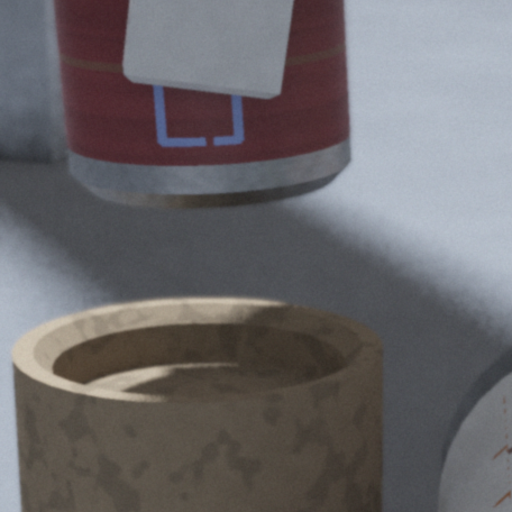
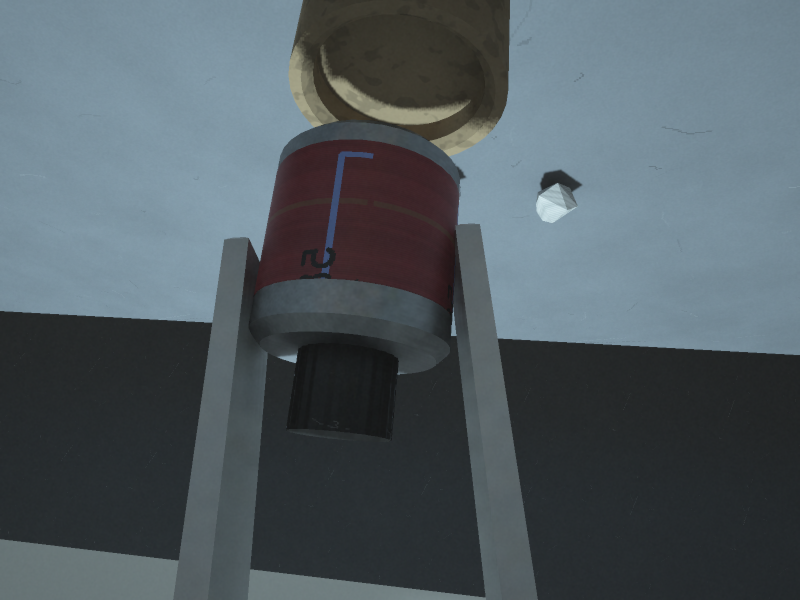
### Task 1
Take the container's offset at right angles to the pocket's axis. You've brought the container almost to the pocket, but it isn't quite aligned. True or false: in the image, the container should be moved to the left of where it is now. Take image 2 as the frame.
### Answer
False
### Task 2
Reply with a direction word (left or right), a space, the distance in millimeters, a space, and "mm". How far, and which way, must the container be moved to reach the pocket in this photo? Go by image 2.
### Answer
right 3.1 mm
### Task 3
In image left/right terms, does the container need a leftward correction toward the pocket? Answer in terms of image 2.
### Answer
No
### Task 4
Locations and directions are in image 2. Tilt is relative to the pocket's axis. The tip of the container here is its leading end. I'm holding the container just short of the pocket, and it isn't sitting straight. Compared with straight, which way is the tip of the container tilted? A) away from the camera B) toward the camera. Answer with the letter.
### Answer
B
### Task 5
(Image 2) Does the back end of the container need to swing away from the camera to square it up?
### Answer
No
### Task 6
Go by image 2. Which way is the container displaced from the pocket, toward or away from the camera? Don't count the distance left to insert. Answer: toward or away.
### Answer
toward
